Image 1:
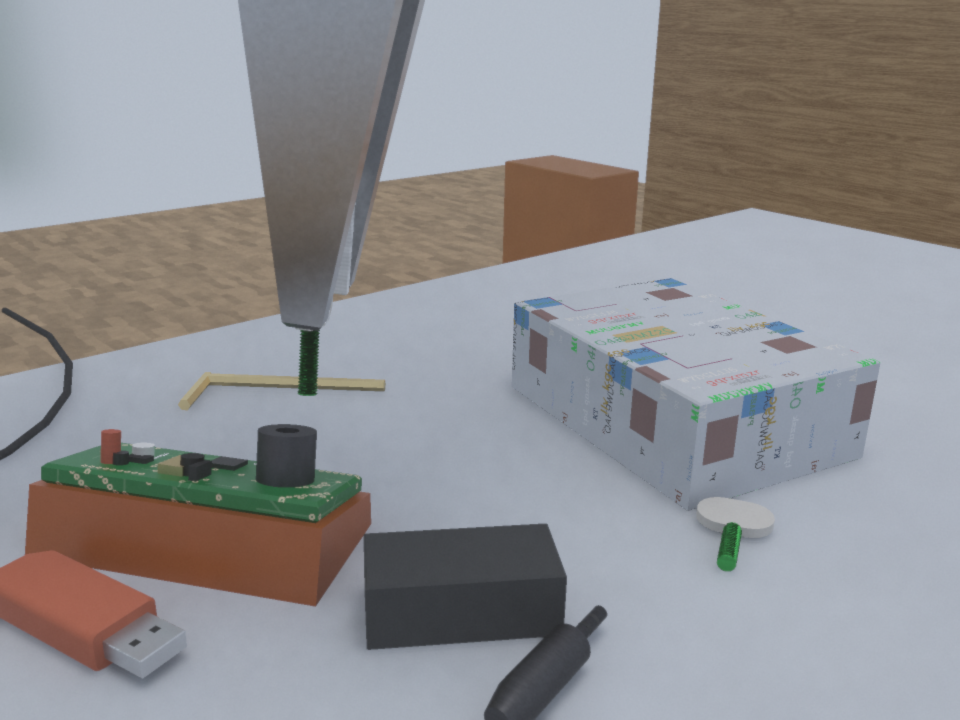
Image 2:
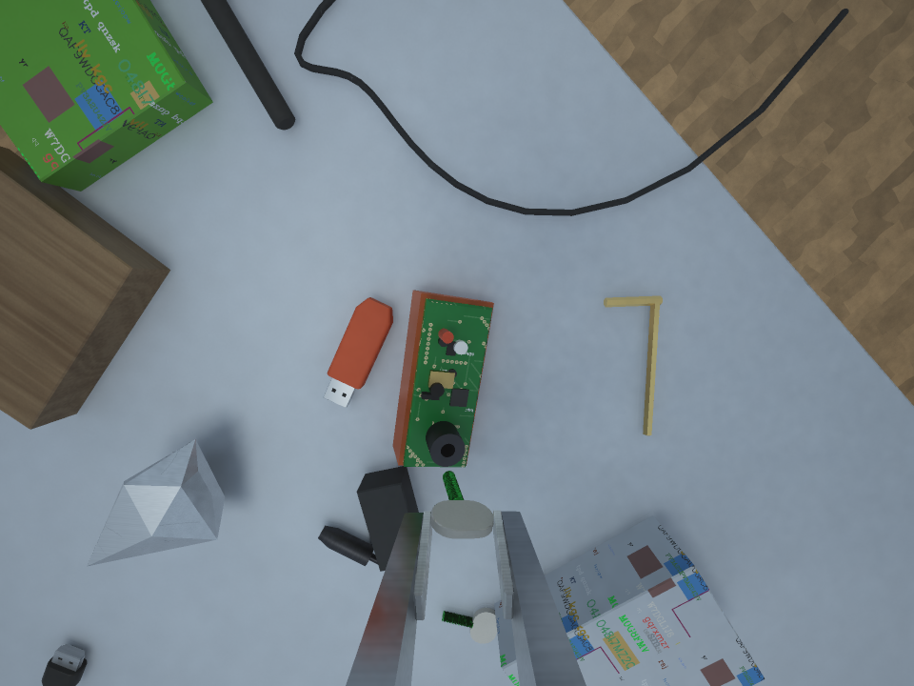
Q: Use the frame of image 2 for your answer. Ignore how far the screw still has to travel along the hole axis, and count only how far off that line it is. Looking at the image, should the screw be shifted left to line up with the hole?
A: No
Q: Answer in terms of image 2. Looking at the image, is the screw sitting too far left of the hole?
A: Yes
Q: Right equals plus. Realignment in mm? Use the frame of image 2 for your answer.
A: 3.5 mm
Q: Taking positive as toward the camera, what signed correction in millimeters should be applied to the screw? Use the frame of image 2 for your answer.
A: +4.2 mm
